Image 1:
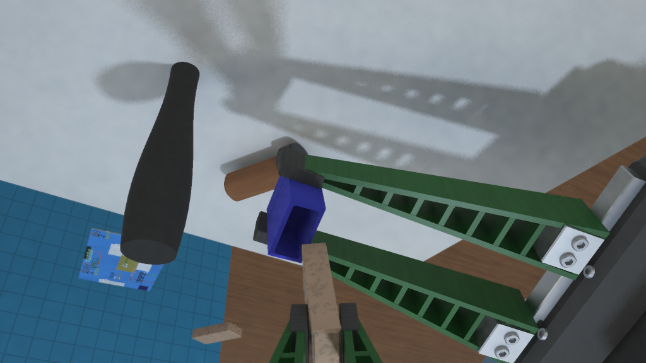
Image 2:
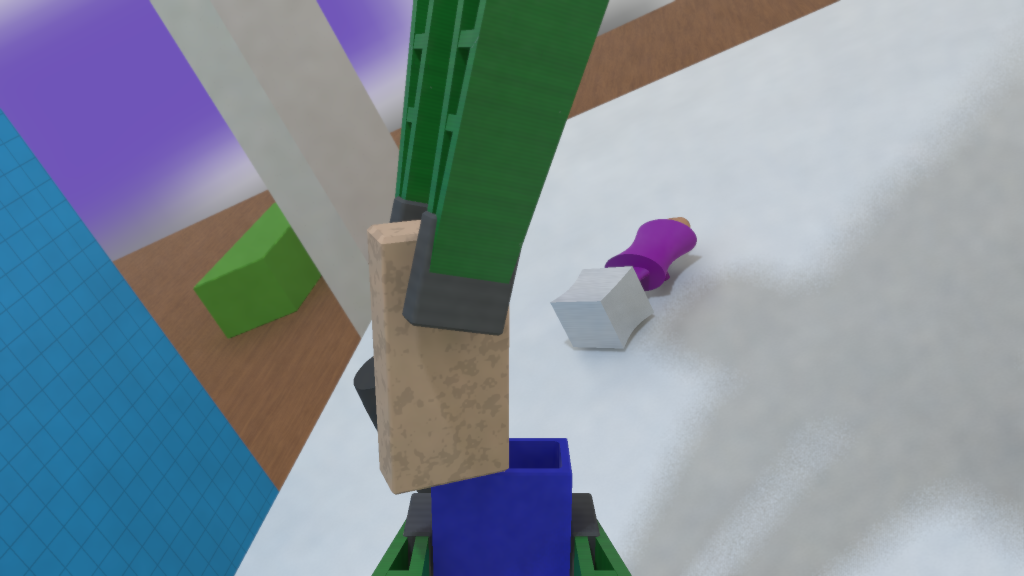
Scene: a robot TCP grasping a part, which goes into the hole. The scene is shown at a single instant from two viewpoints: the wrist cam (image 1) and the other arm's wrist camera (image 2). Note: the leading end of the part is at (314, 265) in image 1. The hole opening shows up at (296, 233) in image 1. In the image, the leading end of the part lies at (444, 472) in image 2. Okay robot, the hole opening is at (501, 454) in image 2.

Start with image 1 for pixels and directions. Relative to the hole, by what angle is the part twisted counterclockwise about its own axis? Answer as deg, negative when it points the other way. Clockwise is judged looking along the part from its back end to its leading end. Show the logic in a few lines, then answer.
Across its leading end, its midline runs from (304, 265) to (324, 264)
Matched to the hole, that would run from (304, 262) to (323, 267)
So it's rolled about 22° counterclockwise
So: 22
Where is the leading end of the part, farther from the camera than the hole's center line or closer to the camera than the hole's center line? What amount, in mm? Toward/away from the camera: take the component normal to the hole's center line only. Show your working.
Image 1: leading end at (314, 265), hole at (296, 233)
Image 2: leading end at (444, 472), hole at (501, 454)
Let g be the gap along the axis, d the offset away from image 1's camera, and s the offset to the right in image 1
s ≈ 4.9 mm
In image 1 it looks 12.1 mm out along the axis: 0.57 g + 0.82 d - 0.02 s = 12.1
In image 2 it looks -2.9 mm out along the axis: 0.86 g - 0.22 d - 0.45 s = -2.9
Solving: g = 2.5 mm, d = 13.1 mm
So: 13.1 mm farther
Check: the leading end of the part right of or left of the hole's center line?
right
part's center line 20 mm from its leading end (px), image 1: (319, 303)
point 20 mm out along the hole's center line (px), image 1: (300, 268)
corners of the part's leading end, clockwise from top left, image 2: (383, 473), (488, 451), (504, 471), (395, 495)
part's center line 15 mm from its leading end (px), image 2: (442, 391)
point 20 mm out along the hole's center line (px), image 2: (501, 352)
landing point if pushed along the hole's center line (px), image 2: (444, 485)
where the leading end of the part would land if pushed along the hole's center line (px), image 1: (313, 260)
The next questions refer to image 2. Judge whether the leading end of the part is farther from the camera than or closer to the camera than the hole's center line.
closer
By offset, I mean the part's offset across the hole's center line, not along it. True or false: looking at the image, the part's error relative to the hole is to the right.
False
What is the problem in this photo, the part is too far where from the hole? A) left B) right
A
